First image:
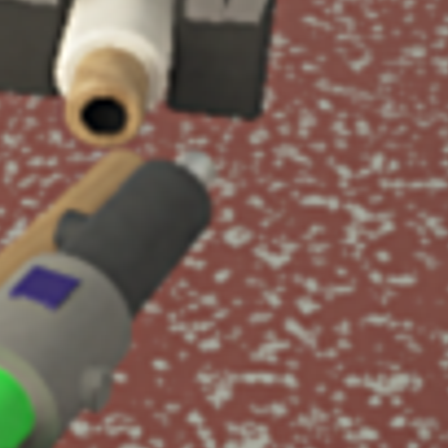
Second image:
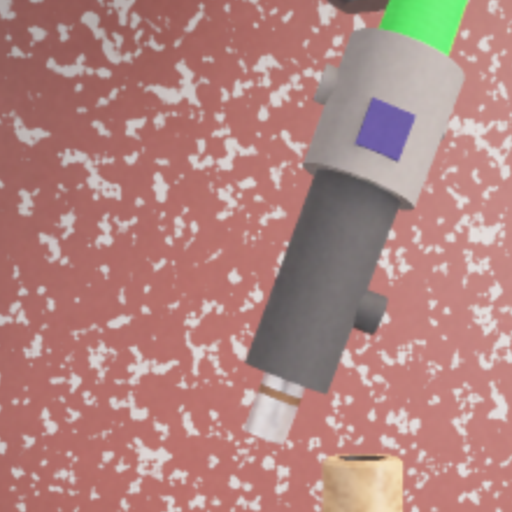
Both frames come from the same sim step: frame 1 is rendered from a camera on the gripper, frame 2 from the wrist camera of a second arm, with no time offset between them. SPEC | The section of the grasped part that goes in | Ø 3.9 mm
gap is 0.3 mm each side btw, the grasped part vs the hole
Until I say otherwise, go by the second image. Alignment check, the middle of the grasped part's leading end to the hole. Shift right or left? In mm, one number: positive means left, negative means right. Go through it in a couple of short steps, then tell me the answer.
Tip at [263, 436], hole at [362, 458]
Gap along the axis ≈ 1.6 mm
Pushed straight in, it lands at [264, 454]
Its miss has a component of 98.4 px left
Scale that way ≈ 11.39 px/mm
Offset = 98.4 / 11.39 = 8.6 mm
=> -8.6
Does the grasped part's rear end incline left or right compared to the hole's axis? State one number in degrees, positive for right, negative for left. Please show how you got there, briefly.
Tip at [263, 436]
30 mm back along its center line: [388, 107]
If it were straight, that would be at [259, 83]
The difference has a component of 129.3 px right
At about 11.79 px/mm, that's 129.3 / 11.79 = 11.0 mm
Its rear end leans asin(11.0 / 30) = 22° that way, so its tip points left
=> +22
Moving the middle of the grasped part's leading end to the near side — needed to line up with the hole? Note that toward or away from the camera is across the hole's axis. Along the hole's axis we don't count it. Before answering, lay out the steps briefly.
The second image: tip at [263, 436], hole at [362, 458]
The first image: tip at [197, 169], hole at [104, 116]
Let g be the gap along the axis, d the offset away from the second image's camera, and s the offset to the right in the second image
s ≈ -8.6 mm
In the second image it looks 1.9 mm out along the axis: 0.99 g + 0.12 d + 0.01 s = 1.9
In the first image it looks 3.0 mm out along the axis: 0.53 g + 0.85 d + 0.06 s = 3.0
Solving: g = 1.6 mm, d = 3.1 mm
=> yes
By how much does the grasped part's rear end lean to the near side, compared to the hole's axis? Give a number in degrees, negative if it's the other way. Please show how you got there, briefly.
If it were straight, the grasped part would be seen about 85° from end-on
It's seen about 85° from end-on
Its rear end leans 85 - 85 = 0°
=> 0
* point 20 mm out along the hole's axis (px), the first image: [77, 253]
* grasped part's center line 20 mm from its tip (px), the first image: [90, 291]
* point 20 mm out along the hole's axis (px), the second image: [362, 218]
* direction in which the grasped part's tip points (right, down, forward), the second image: [-0.36, 0.92, 0.14]
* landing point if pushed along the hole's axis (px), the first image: [198, 159]
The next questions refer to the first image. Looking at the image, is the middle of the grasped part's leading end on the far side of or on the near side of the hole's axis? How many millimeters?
far side, 3.0 mm
